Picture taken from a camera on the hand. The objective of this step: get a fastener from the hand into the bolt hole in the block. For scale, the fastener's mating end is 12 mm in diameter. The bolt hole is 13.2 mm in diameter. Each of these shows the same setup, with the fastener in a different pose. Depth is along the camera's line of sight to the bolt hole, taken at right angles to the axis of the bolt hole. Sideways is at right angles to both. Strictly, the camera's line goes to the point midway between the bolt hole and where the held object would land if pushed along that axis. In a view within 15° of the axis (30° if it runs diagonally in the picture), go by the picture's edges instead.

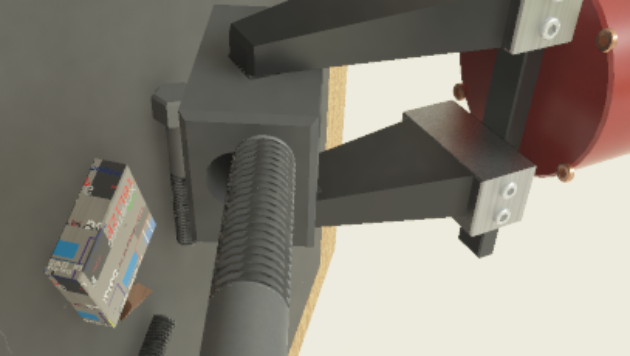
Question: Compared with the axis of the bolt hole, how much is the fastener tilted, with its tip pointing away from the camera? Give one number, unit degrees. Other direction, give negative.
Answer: 2
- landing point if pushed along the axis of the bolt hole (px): (265, 149)

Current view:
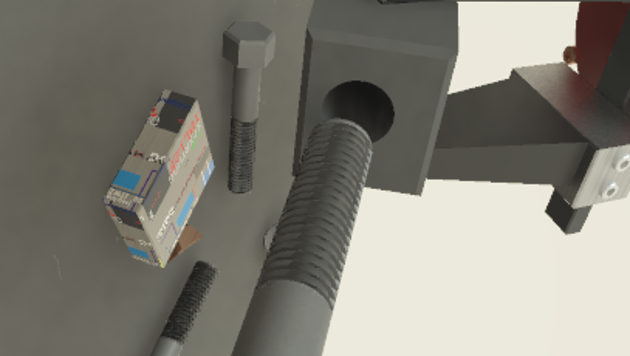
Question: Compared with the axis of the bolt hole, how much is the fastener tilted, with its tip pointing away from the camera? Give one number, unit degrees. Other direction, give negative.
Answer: -2
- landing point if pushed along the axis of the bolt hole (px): (343, 130)

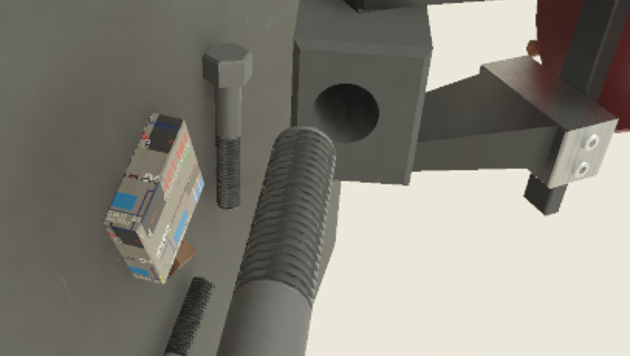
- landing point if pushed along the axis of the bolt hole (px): (309, 110)

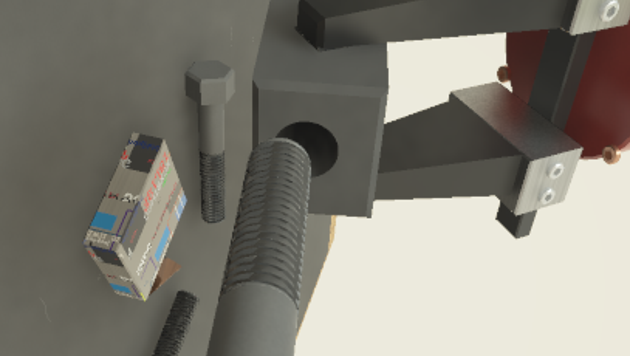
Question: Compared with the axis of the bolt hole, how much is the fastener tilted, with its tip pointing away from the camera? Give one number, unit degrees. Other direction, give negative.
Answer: 3
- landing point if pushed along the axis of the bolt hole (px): (284, 130)

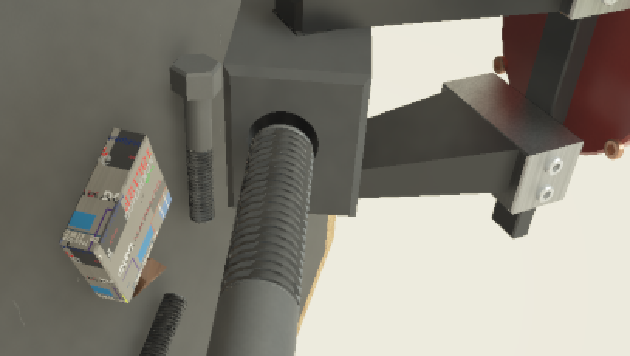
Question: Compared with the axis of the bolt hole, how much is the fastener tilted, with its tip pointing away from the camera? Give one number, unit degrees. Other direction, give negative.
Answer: 0
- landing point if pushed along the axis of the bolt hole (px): (282, 143)

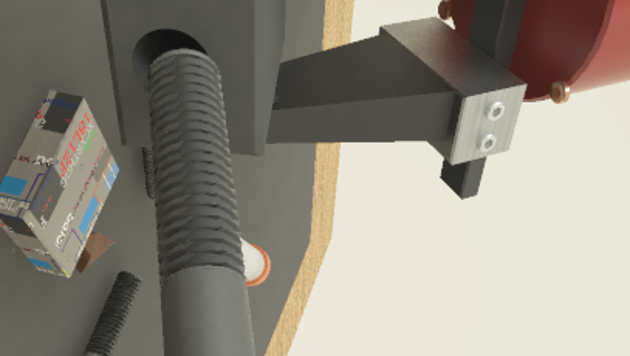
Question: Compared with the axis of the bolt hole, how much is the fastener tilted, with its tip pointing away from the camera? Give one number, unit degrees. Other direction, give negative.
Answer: -10
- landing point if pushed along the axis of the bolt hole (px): (185, 69)

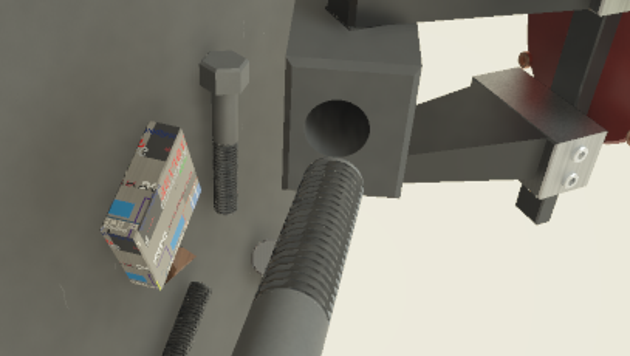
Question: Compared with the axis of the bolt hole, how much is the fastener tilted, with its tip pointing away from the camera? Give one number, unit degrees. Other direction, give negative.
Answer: 6
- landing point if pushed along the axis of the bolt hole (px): (335, 137)

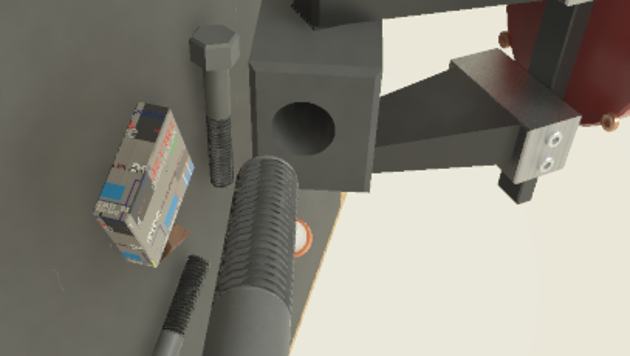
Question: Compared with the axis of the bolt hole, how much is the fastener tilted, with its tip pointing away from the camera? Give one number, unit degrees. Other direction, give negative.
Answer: 11
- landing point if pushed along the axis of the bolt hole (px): (275, 126)
